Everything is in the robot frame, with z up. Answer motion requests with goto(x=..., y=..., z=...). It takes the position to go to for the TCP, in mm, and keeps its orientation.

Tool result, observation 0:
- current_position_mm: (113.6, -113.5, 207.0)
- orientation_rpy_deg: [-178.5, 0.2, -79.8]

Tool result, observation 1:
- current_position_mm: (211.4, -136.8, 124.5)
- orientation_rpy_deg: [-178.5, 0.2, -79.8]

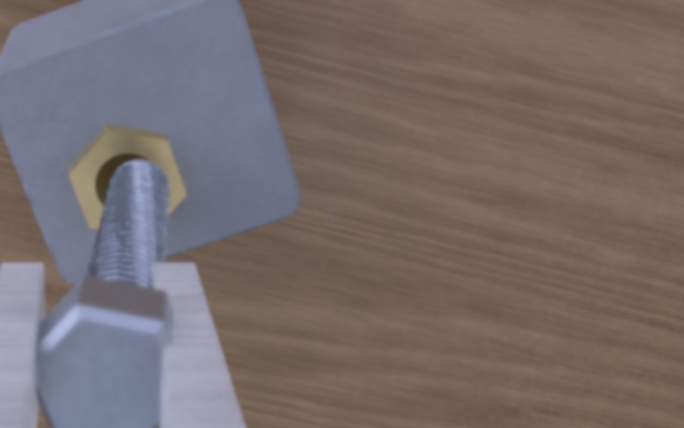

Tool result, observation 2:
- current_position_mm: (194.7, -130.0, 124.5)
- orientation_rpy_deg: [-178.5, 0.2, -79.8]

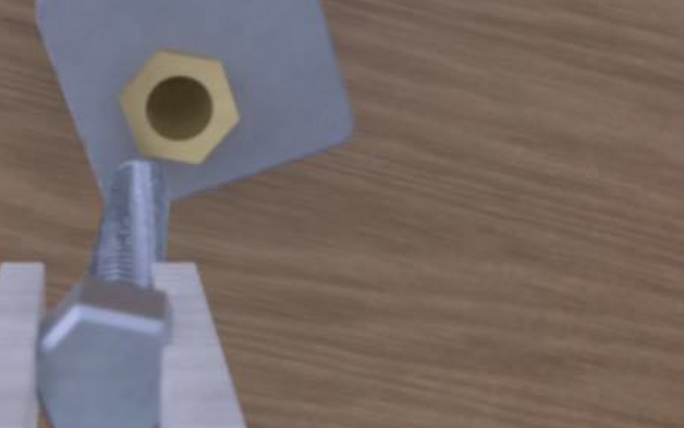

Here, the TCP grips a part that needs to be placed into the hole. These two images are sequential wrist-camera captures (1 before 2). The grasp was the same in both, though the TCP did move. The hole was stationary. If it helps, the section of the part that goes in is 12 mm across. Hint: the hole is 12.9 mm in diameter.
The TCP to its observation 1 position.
goto(x=211.4, y=-136.8, z=124.5)
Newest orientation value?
[-178.5, 0.2, -79.8]
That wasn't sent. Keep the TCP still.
goto(x=194.7, y=-130.0, z=124.5)
